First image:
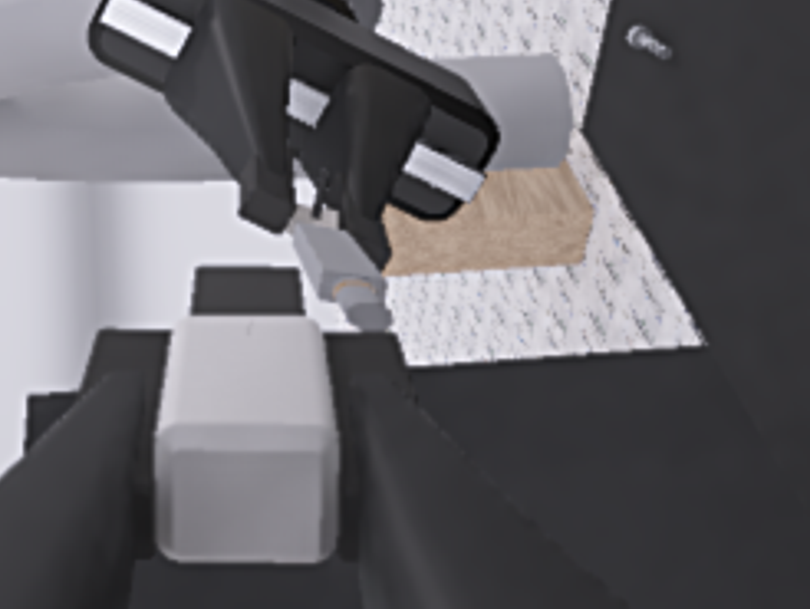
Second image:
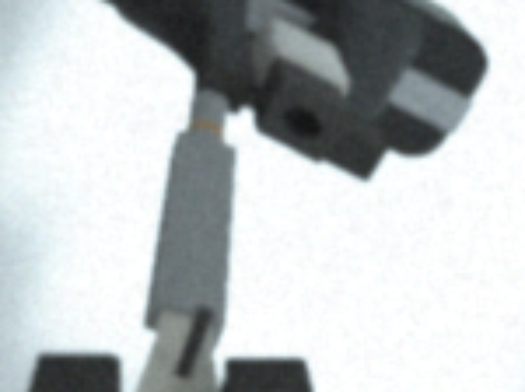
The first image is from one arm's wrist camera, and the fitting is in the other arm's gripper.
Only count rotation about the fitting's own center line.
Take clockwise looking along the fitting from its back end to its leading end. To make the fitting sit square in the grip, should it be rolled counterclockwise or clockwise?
Counterclockwise
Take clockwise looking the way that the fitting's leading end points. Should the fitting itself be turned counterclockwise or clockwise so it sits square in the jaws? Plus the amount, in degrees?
Counterclockwise, 15°
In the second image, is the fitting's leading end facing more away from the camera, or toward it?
Away
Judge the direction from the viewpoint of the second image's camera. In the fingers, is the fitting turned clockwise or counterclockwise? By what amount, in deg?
Clockwise, 15°
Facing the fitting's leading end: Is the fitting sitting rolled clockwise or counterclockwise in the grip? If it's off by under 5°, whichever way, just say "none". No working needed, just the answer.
Counterclockwise
